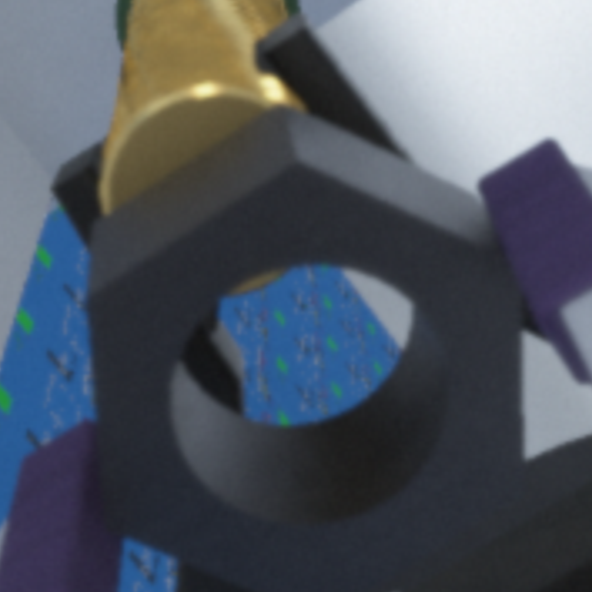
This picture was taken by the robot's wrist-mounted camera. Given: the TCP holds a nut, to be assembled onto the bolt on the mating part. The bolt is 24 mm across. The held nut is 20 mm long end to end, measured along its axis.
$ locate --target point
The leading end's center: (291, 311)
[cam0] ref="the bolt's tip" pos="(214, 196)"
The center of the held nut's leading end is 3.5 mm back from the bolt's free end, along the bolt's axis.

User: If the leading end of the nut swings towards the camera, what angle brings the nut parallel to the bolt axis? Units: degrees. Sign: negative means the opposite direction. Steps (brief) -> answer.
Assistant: Leading end at (291, 311)
20 mm back along its center line: (310, 396)
If it were straight, that would be at (304, 400)
The difference has a component of 3.7 px towards the camera
At about 10.25 px/mm, that's 3.7 / 10.25 = 0.4 mm
Its rear end leans asin(0.4 / 20) = 1° that way, so its leading end points away from the camera
=> 1
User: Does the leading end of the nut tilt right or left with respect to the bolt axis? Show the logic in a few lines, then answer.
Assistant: Leading end at (291, 311)
20 mm back along its center line: (310, 396)
If it were straight, that would be at (304, 400)
The difference has a component of 6.8 px right
At about 11.16 px/mm, that's 6.8 / 11.16 = 0.6 mm
Its rear end leans asin(0.6 / 20) = 2° that way, so its leading end points left
=> left
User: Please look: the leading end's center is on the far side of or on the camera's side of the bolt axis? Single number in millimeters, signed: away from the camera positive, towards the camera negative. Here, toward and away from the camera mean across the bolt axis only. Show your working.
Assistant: Leading end at (291, 311), bolt at (214, 196)
Gap along the axis ≈ 3.5 mm
Pushed straight on, it lands at (289, 297)
Its miss has a component of 108.2 px away from the camera
Scale that way ≈ 9.13 px/mm
Offset = 108.2 / 9.13 = 11.9 mm
=> 11.9
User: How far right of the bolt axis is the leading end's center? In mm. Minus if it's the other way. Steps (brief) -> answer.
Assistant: Leading end at (291, 311), bolt at (214, 196)
Gap along the axis ≈ 3.5 mm
Pushed straight on, it lands at (289, 297)
Its miss has a component of 64.1 px right
Scale that way ≈ 9.71 px/mm
Offset = 64.1 / 9.71 = 6.6 mm
=> 6.6
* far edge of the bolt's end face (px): (224, 294)
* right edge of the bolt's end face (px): (320, 185)
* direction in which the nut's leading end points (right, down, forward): [-0.07, -0.21, 0.97]
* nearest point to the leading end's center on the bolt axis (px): (215, 207)
